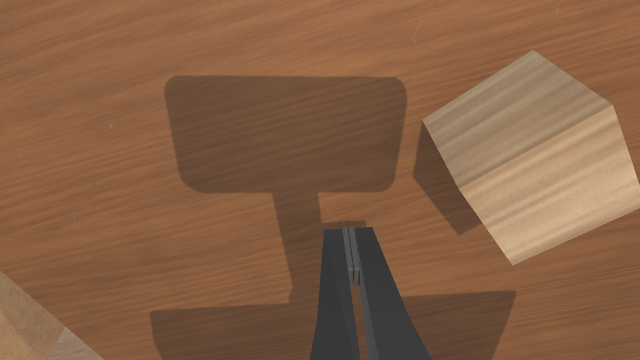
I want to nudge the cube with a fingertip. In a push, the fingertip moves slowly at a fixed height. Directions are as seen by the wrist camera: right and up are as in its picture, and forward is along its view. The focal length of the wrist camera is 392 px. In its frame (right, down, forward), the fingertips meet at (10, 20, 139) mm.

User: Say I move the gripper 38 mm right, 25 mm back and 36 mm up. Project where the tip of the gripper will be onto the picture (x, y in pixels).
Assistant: (483, 121)

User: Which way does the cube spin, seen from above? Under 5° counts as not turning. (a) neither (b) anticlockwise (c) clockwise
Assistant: c

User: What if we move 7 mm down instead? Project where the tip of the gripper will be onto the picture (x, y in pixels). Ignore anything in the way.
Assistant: (347, 253)

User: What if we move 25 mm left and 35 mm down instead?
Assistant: (276, 333)

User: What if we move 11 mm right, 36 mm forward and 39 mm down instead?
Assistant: (366, 310)
